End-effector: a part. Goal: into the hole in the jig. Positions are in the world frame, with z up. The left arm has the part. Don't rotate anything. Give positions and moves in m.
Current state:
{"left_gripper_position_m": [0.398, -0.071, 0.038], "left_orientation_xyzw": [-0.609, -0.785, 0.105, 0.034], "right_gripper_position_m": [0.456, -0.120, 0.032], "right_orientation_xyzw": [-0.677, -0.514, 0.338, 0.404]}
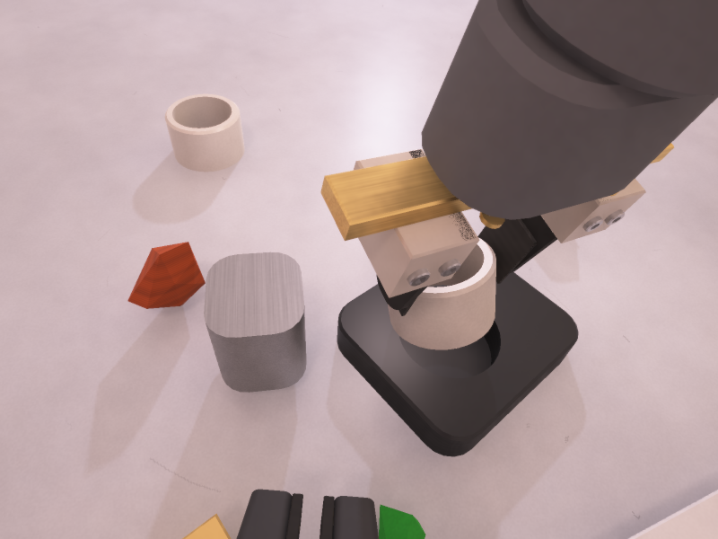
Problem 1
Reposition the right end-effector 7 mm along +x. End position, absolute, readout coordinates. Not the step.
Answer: [0.463, -0.120, 0.032]

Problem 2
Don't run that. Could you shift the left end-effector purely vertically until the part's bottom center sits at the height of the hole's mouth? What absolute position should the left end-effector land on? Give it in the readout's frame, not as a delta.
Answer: [0.398, -0.071, 0.029]
